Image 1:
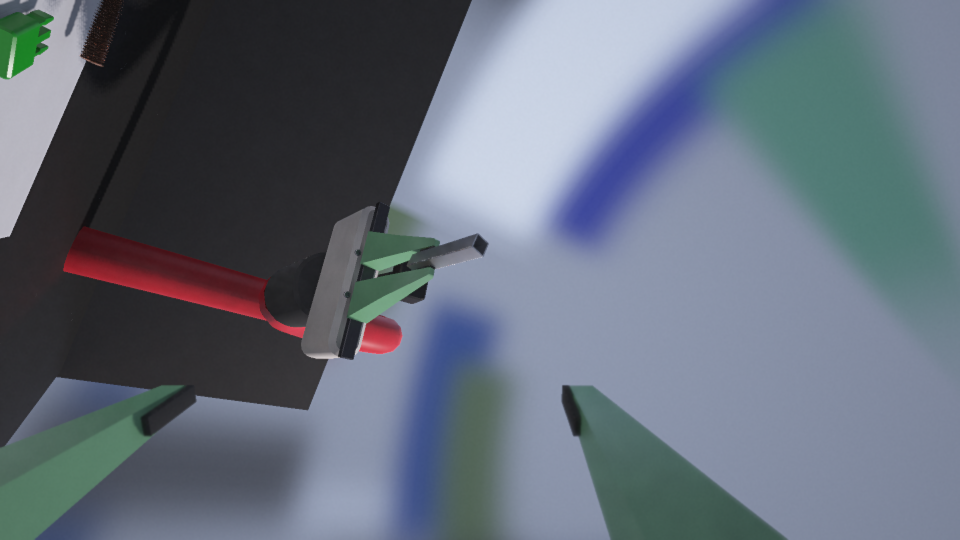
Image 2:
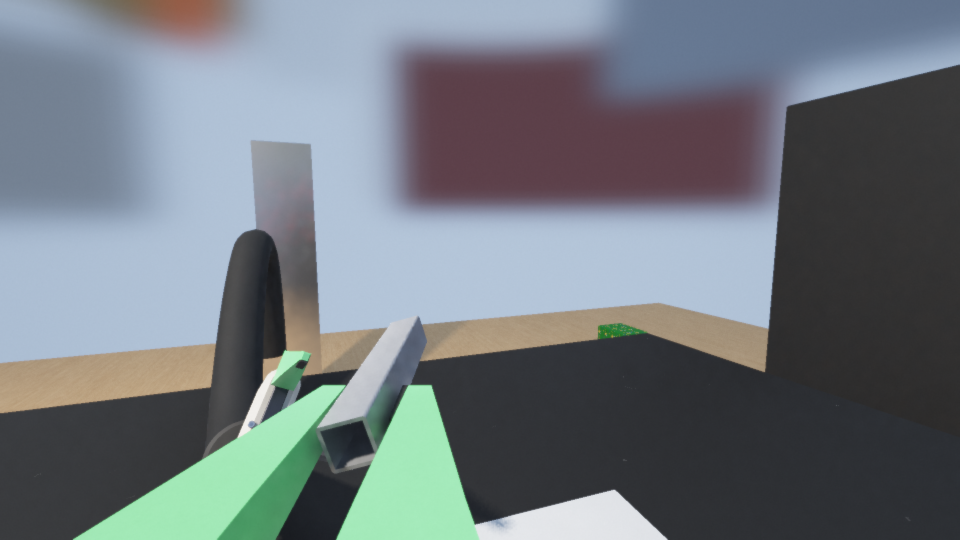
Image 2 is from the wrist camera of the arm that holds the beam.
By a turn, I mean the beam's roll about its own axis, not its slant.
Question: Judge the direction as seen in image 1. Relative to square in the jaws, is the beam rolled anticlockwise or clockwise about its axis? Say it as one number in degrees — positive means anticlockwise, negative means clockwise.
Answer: -16

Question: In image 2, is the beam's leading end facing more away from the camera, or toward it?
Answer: away

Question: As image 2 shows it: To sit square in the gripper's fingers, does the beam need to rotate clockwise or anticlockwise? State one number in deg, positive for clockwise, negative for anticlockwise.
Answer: 16

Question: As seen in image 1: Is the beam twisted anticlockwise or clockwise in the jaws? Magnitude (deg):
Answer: clockwise, 16 degrees

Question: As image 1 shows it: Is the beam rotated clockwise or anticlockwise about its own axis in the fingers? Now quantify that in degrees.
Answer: clockwise, 16 degrees
